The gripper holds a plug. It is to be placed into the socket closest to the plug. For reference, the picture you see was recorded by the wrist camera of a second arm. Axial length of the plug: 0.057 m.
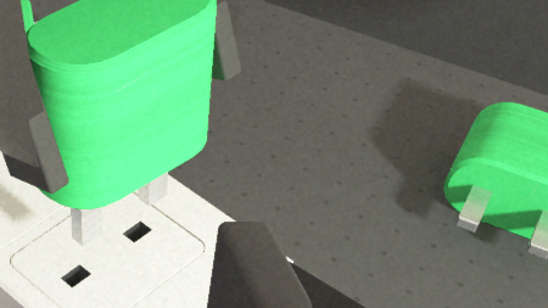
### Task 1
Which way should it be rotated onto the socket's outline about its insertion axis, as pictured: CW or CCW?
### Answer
CCW
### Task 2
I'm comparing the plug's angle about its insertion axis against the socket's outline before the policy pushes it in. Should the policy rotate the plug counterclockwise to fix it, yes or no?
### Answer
Yes.
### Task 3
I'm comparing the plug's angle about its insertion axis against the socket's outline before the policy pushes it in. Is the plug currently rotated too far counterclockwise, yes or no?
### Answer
No.
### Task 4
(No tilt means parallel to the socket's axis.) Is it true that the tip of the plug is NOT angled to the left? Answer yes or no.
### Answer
yes
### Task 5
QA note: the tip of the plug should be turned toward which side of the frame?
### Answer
Left
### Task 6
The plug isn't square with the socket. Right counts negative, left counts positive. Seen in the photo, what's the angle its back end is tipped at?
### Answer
1.9°
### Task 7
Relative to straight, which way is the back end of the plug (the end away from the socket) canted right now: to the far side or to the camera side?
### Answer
Far side
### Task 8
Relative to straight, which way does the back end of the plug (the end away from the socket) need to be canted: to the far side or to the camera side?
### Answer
Camera side
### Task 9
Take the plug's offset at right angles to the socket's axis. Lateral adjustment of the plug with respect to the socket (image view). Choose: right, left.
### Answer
Left
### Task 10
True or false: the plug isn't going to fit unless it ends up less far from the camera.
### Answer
True
